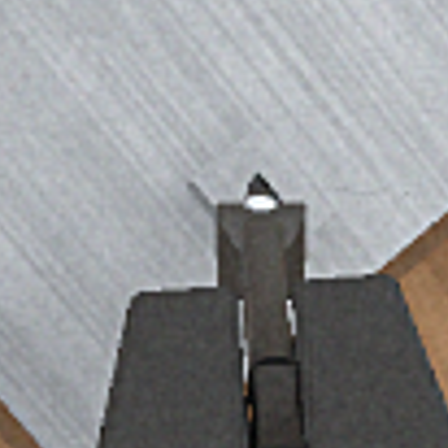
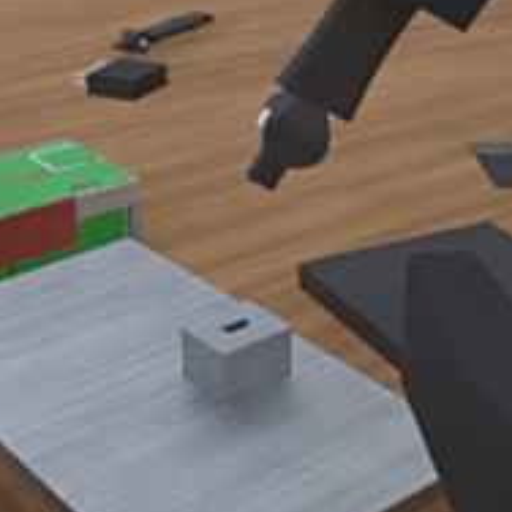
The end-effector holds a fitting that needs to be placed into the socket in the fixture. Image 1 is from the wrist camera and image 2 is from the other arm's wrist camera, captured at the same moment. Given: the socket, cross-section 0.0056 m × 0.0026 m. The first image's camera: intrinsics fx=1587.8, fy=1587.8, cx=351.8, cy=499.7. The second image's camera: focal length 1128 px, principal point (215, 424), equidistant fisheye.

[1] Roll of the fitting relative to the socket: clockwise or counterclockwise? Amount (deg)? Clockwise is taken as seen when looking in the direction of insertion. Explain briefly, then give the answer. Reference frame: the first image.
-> Across its tip, its midline runs from (246, 208) to (268, 208)
Matched to the socket, that would run from (248, 214) to (265, 202)
So it's rolled about 38° clockwise
Answer: 38 degrees clockwise
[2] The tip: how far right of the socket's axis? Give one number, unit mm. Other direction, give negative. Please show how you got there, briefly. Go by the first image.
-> Tip at (257, 208), socket at (265, 195)
Gap along the axis ≈ 28.1 mm
Pushed straight in, it lands at (231, 226)
Its miss has a component of 34.0 px left
Scale that way ≈ 7.85 px/mm
Offset = 34.0 / 7.85 = 4.3 mm
Answer: -4.3
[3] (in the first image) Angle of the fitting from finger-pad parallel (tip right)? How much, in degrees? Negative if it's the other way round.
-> 0
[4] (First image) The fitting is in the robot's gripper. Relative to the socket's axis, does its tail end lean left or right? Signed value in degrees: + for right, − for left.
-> -4
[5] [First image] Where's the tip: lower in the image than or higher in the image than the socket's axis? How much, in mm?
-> 4.0 mm lower
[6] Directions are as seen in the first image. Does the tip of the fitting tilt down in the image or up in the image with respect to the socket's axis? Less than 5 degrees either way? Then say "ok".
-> Up
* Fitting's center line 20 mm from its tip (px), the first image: (264, 293)
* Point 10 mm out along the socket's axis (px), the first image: (275, 187)
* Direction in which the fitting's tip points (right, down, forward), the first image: [-0.08, -0.57, 0.82]
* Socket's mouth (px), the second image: (236, 326)
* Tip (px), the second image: (260, 183)
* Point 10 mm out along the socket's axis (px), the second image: (236, 274)
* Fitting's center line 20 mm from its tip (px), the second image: (326, 79)
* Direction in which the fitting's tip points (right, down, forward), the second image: [-0.47, 0.67, 0.57]
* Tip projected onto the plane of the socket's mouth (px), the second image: (260, 339)
